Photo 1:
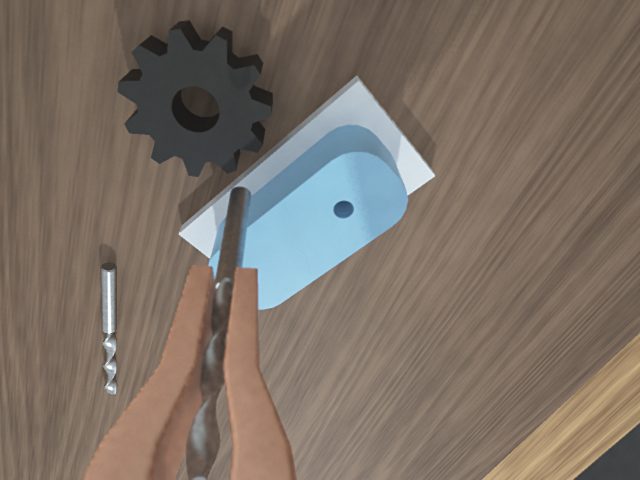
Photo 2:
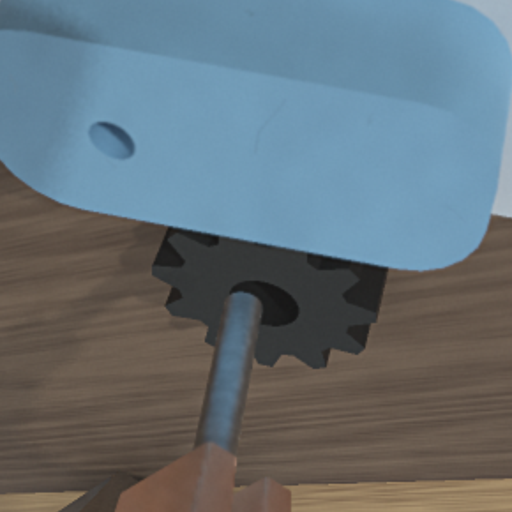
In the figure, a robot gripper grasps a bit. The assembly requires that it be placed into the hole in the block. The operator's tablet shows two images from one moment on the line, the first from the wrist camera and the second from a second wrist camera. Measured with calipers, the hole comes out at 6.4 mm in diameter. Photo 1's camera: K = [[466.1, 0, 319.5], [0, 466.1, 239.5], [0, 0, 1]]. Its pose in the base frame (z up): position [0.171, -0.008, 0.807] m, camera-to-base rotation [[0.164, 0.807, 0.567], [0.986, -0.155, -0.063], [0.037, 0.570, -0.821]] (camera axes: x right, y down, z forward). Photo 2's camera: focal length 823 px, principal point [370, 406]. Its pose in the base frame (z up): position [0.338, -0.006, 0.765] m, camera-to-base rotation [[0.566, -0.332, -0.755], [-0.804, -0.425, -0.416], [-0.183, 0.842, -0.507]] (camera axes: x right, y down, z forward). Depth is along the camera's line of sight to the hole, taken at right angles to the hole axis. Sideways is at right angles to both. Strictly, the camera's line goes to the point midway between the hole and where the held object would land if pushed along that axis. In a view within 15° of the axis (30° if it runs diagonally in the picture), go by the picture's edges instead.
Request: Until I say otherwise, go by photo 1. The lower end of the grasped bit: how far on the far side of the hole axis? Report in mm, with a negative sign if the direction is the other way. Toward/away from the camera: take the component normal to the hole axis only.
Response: -6.9

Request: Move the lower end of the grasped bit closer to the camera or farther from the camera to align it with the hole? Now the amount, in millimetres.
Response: Farther, 6.9 mm

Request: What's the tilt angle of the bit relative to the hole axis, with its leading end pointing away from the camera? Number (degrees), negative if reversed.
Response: -10.6

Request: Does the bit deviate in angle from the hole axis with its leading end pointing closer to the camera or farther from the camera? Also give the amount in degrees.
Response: Closer, 10.6°
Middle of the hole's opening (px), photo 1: [343, 209]
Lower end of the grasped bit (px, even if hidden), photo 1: [240, 193]
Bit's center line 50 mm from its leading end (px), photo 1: [218, 343]
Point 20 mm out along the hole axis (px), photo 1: [349, 247]
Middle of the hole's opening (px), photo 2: [112, 141]
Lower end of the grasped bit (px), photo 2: [244, 303]
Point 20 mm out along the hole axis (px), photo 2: [56, 251]
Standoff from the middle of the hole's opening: 3.6 mm
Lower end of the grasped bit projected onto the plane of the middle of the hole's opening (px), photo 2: [249, 286]
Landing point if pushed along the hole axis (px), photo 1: [242, 187]

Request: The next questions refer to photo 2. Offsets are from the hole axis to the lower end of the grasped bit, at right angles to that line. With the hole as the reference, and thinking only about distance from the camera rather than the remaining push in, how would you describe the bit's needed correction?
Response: Closer to the camera

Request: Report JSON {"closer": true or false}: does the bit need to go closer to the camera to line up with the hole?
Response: {"closer": true}
